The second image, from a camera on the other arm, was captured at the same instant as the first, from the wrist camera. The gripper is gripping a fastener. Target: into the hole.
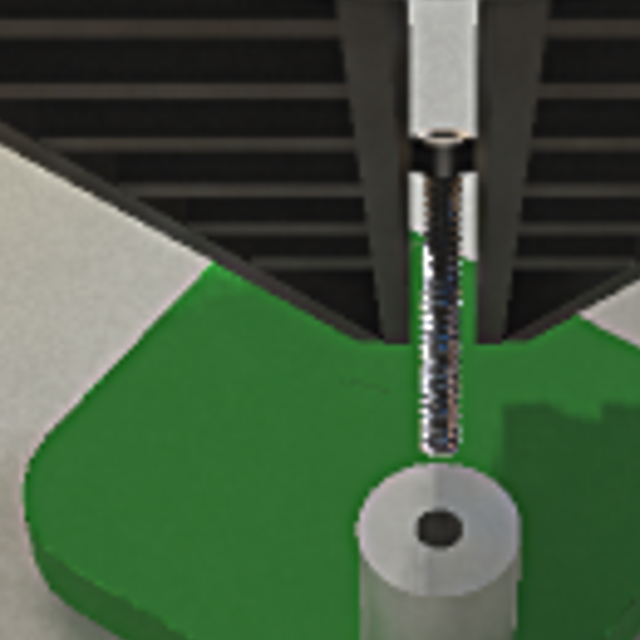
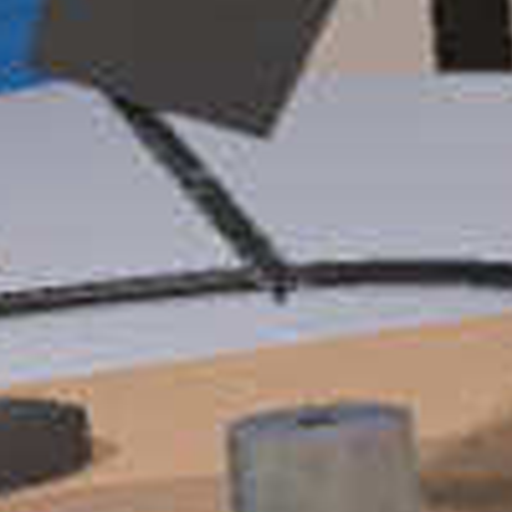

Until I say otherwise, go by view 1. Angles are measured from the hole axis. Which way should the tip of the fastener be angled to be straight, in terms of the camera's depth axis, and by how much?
Away from the camera, 33°
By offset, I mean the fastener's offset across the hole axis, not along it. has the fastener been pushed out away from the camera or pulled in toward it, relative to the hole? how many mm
pushed out away from the camera, 1 mm
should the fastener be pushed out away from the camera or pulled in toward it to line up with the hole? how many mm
pulled in toward the camera, 1 mm
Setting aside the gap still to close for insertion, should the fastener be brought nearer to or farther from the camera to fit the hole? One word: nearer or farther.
nearer
